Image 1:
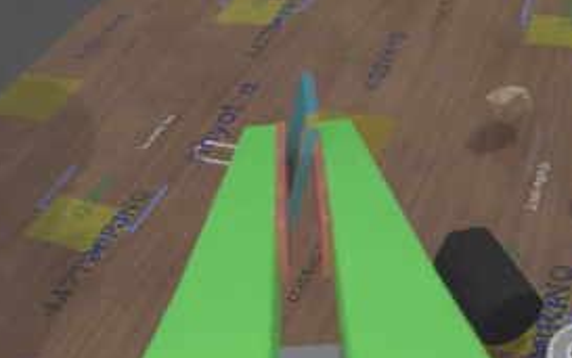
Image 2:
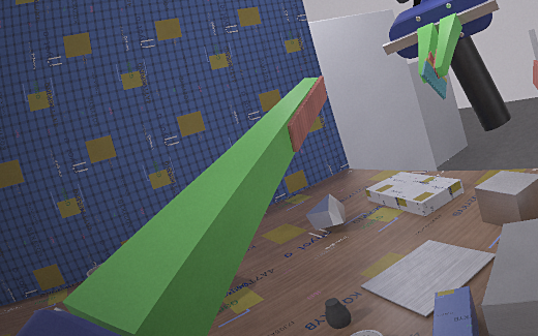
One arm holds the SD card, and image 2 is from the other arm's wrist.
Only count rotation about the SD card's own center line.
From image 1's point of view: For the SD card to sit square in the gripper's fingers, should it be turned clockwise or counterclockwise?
Counterclockwise

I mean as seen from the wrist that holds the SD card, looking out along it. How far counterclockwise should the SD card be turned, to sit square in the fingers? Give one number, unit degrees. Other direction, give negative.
16
